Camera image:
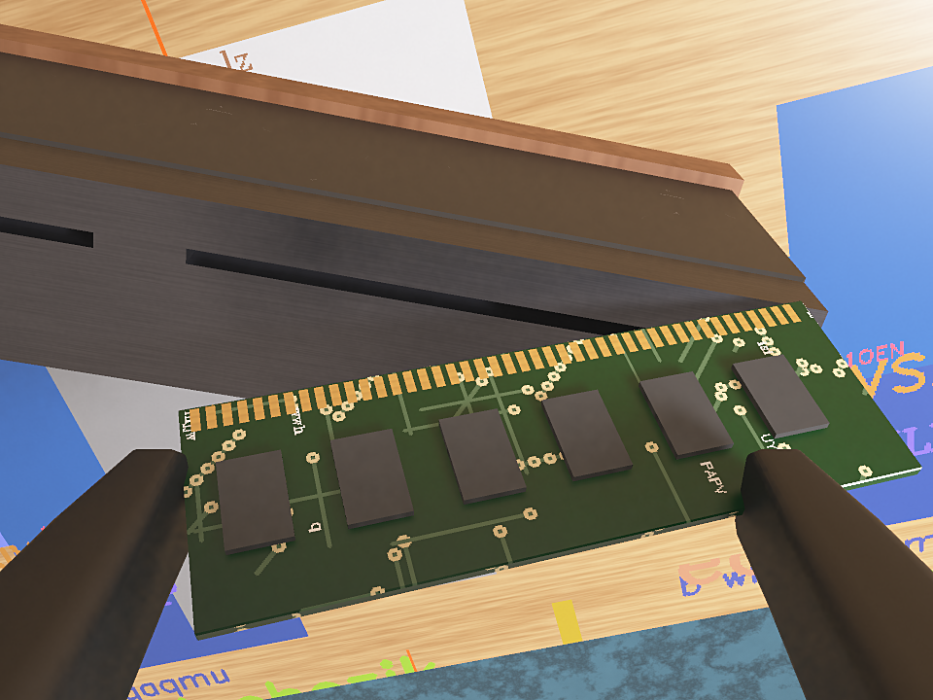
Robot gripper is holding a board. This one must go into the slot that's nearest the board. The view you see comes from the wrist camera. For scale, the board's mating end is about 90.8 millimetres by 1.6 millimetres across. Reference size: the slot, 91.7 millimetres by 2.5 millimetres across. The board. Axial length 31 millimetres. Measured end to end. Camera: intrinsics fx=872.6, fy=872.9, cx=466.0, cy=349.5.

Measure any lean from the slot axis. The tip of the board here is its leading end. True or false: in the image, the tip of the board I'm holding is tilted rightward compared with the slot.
False
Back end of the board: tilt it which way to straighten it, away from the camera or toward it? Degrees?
Toward the camera, 22°
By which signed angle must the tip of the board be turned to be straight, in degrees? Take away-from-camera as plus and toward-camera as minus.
+22°
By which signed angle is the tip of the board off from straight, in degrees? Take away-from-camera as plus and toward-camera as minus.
-22°
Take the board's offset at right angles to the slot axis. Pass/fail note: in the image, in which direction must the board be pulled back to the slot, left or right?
Left
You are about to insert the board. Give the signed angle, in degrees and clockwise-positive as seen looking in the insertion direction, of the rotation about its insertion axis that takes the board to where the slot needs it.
+11°
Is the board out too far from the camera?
Yes
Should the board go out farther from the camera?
No
